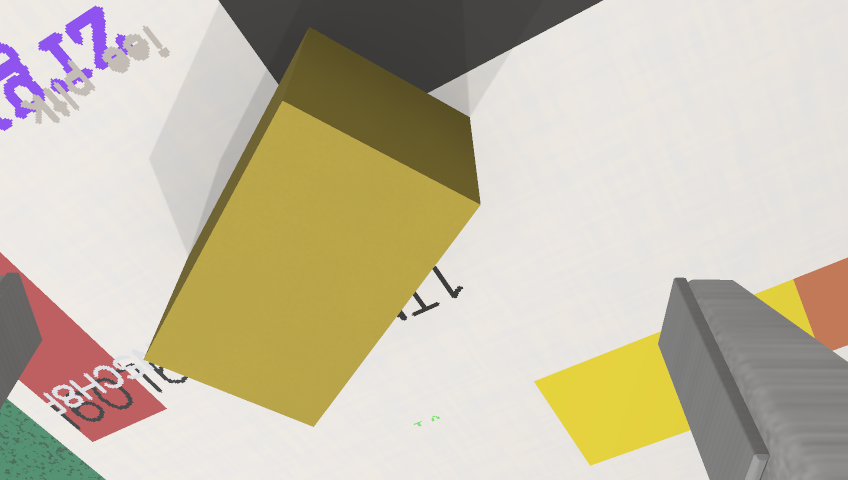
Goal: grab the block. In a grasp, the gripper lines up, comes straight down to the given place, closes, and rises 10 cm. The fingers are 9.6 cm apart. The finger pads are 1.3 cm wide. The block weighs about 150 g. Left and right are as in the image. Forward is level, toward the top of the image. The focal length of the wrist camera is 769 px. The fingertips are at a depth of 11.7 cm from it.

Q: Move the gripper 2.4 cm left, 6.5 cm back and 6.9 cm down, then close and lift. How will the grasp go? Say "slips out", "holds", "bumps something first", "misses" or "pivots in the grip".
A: slips out
